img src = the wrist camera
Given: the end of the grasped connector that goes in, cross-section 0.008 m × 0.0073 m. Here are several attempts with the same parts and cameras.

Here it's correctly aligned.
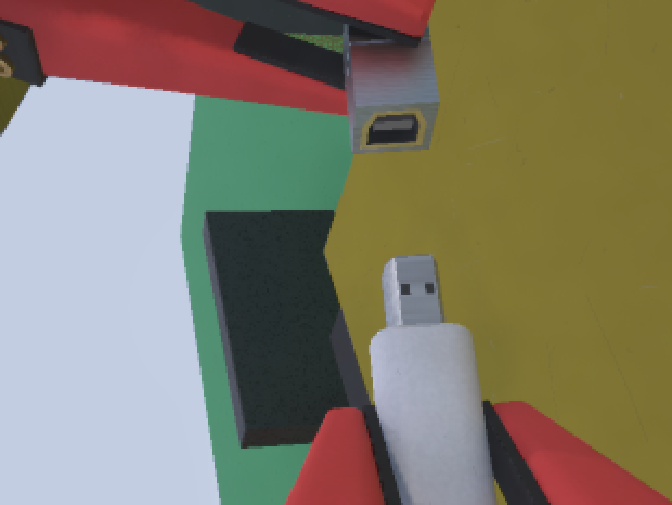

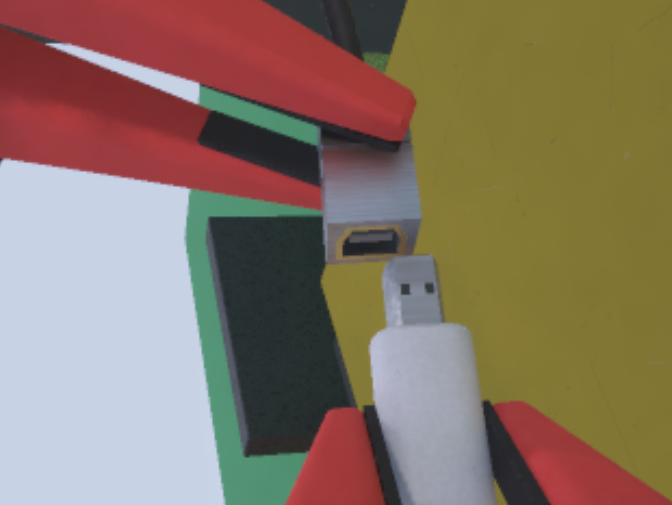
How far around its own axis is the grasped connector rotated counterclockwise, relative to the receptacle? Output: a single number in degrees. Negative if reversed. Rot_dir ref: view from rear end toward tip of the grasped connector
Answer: 0

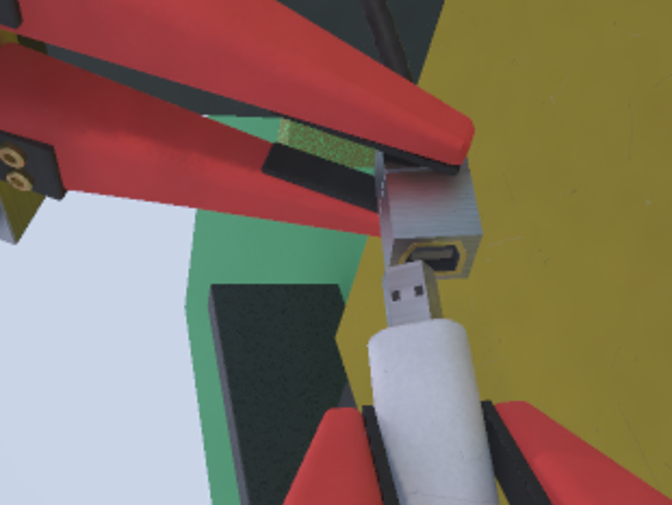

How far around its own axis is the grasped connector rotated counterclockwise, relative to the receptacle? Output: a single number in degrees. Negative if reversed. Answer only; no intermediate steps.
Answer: 17

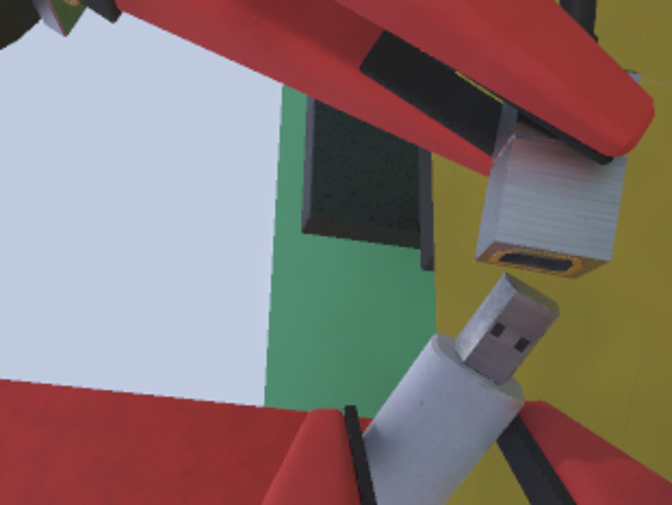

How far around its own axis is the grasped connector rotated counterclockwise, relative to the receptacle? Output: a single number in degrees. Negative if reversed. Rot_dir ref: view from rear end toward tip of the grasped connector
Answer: 0

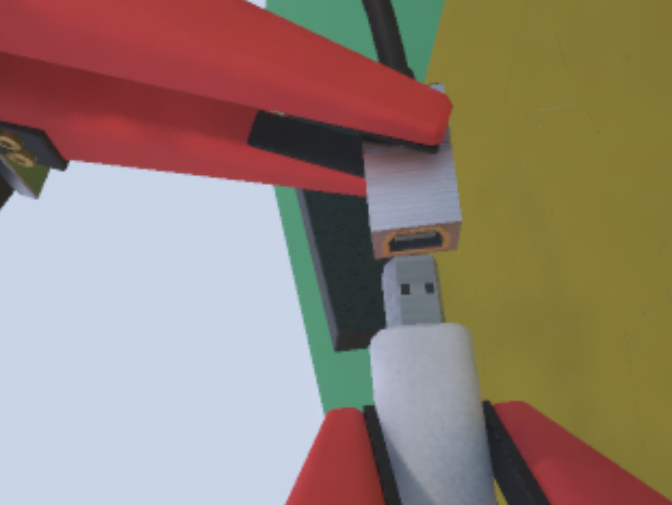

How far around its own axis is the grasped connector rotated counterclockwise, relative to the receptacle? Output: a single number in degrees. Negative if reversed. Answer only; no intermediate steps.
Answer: -8

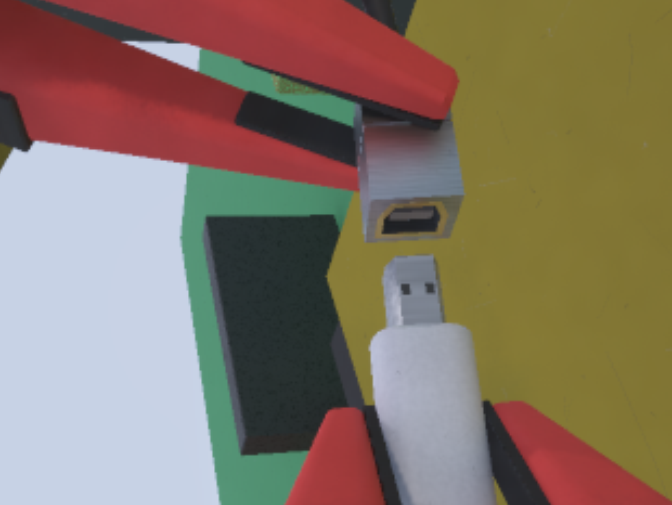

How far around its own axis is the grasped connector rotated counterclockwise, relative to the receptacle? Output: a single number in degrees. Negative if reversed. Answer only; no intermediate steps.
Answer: 0
